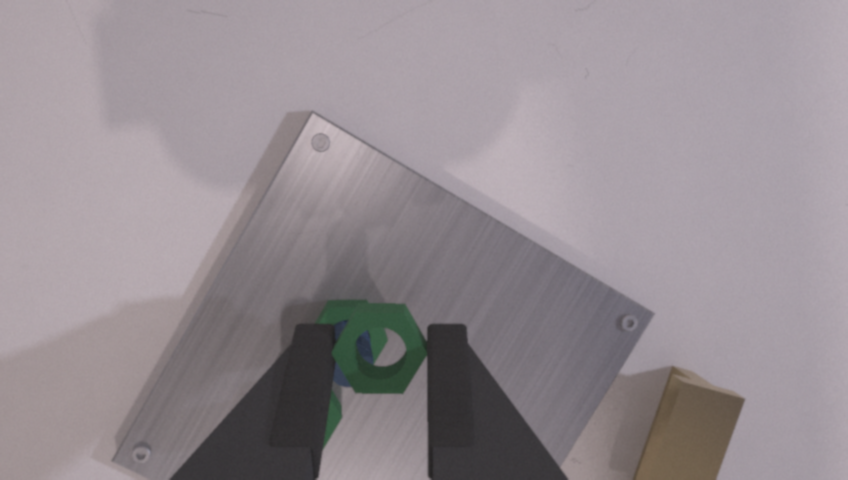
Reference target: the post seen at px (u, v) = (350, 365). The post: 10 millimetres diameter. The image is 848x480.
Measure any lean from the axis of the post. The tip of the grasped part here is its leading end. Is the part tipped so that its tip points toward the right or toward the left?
Its tip points toward the right.
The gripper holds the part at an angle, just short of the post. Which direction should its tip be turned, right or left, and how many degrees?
Left, 6.8 degrees
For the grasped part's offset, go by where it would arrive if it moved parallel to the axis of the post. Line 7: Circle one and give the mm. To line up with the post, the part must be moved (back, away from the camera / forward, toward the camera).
Back, away from the camera, 5.3 mm
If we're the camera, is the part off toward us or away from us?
toward us
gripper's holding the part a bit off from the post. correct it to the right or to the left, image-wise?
to the left
